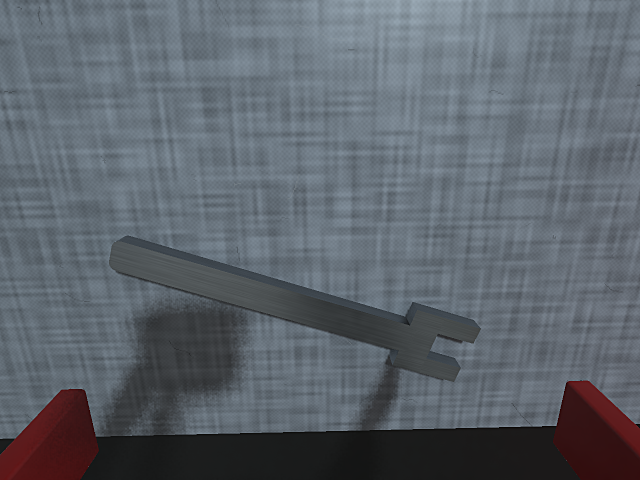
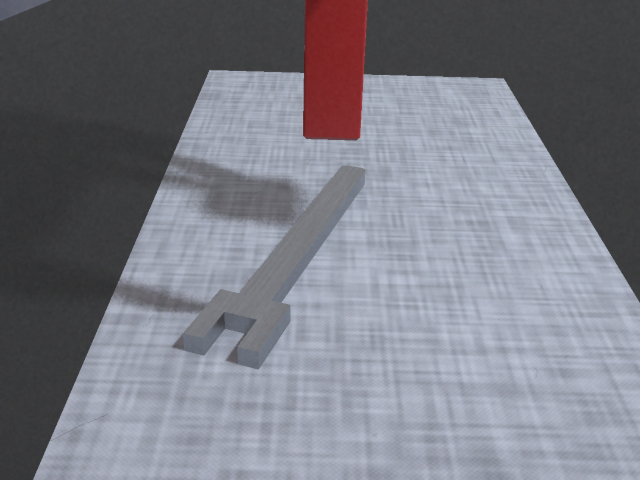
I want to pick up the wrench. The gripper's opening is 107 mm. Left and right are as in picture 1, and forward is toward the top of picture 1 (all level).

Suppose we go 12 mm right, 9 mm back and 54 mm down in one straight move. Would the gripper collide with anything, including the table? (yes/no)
no
